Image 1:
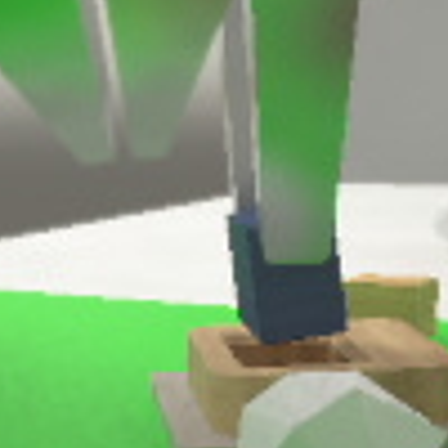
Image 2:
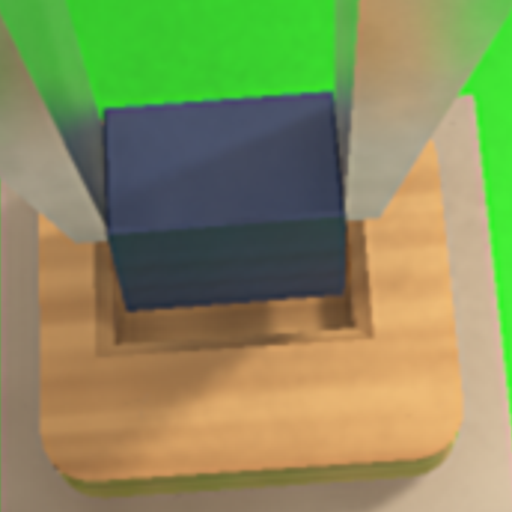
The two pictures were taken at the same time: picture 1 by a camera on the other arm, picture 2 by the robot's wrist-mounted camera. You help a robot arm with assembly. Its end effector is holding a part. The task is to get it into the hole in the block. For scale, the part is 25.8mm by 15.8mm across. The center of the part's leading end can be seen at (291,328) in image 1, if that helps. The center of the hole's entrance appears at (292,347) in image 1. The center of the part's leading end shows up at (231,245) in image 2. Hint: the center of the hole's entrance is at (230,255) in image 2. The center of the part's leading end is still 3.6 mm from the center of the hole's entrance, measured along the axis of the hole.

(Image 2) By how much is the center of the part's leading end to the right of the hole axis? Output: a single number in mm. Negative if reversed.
0.4
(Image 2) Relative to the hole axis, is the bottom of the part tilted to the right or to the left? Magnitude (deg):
1° left
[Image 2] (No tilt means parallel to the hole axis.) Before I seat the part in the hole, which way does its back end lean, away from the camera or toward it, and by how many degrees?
Away from the camera, by 6 degrees.
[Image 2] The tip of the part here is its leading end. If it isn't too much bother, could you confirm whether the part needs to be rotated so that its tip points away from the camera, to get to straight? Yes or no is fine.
Yes
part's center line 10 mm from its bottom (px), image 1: (285,274)
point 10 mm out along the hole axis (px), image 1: (291,293)
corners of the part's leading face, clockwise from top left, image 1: (242,323), (317,311), (345,332), (263,345)
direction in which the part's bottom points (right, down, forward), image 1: [0.13, 0.99, 0.05]
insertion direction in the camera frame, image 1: [0.02, 1.00, 0.05]
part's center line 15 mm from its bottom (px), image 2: (225,187)
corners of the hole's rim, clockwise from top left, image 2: (108,190), (344,174), (356,323), (112,340)
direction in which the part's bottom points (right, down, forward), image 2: [0.02, 0.46, 0.89]
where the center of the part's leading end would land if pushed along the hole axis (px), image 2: (233,255)
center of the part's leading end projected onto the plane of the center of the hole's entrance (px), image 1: (292,347)
